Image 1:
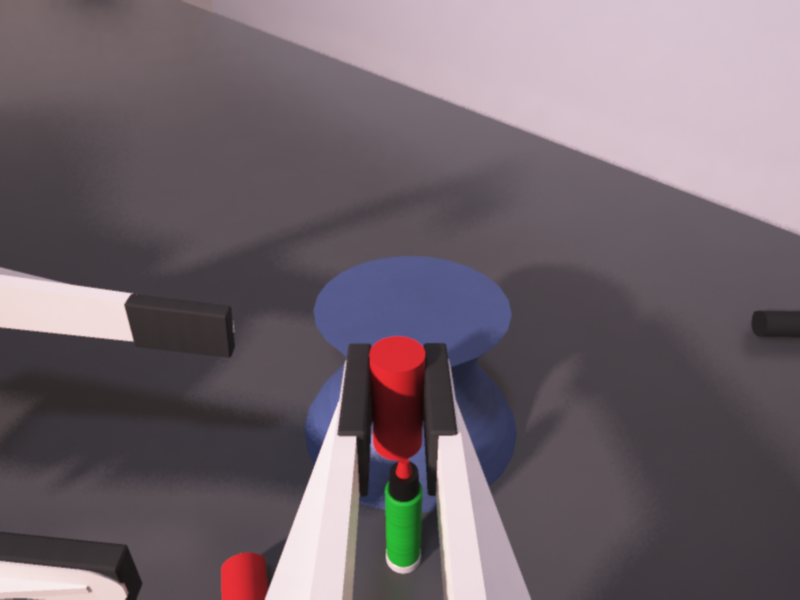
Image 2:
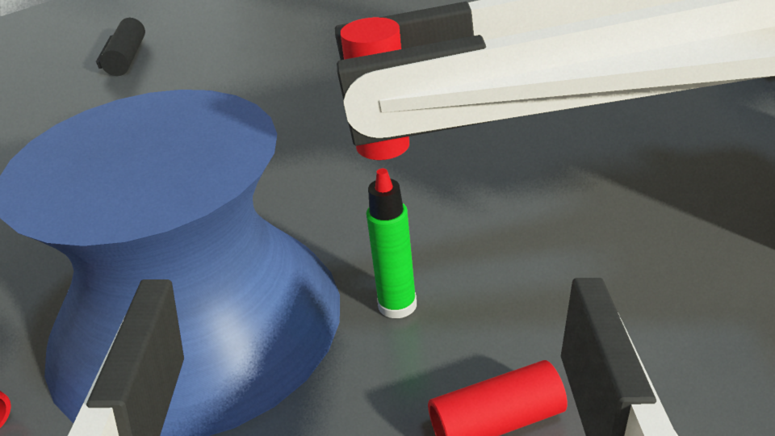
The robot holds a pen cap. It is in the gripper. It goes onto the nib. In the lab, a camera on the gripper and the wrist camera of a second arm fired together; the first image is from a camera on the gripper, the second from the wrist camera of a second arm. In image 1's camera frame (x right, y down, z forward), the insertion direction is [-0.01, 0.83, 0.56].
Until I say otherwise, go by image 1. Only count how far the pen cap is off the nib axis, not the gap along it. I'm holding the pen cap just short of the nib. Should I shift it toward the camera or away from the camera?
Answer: I should shift it away from the camera.
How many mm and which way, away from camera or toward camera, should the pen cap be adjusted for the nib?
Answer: 1.0 mm away from the camera.
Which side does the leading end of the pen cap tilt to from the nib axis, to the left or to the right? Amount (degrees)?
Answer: 0 degrees
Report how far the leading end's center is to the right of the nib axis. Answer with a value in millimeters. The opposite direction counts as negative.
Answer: -1.8
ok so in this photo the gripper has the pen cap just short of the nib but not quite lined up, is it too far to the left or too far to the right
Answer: too far to the left
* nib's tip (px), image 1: (404, 460)
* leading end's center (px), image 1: (397, 441)
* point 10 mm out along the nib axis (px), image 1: (404, 436)
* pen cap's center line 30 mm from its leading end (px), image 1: (397, 358)
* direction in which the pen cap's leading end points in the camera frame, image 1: [-0.01, 0.83, 0.56]
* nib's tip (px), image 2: (382, 171)
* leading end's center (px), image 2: (382, 145)
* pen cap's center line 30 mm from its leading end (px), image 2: (370, 35)
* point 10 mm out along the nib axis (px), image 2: (378, 139)
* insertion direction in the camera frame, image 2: [0.09, 0.79, 0.61]
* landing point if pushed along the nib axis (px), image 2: (386, 174)
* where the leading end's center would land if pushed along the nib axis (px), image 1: (397, 463)
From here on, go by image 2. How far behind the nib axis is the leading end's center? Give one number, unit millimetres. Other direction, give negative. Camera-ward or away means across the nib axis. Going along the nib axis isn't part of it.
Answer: -1.8
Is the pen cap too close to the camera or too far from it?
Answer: Too close
